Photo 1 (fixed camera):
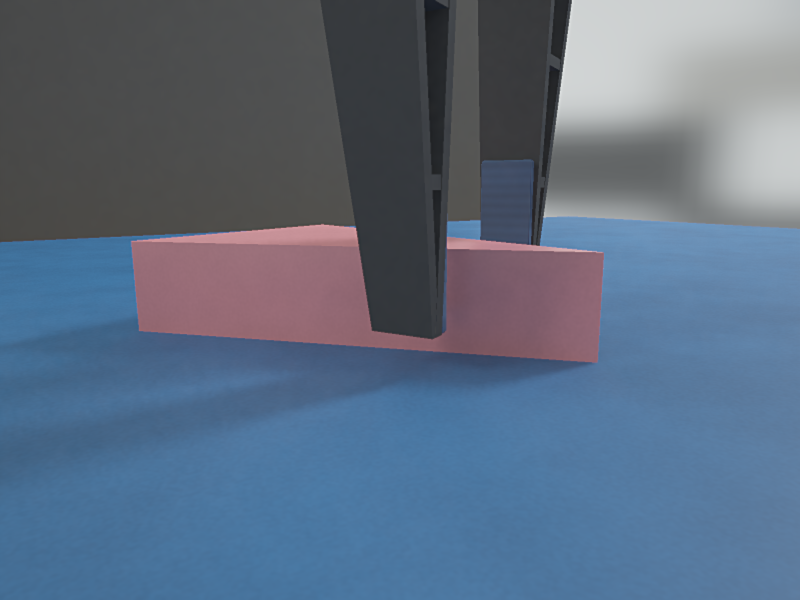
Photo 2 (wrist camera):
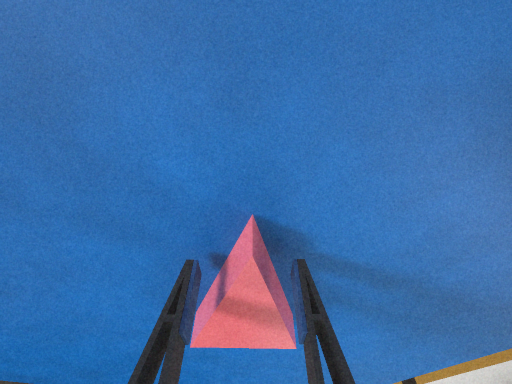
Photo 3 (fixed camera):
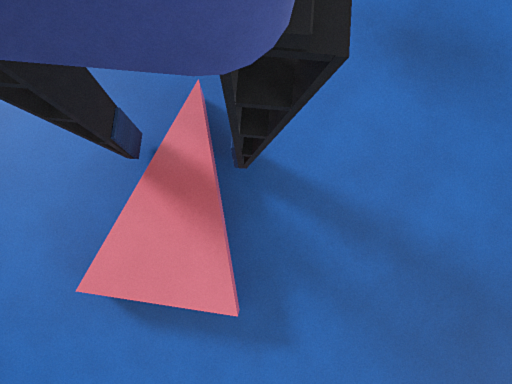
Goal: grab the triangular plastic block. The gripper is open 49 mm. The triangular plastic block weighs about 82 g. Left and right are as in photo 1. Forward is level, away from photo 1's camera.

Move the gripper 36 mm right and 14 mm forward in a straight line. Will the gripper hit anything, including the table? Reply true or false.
true
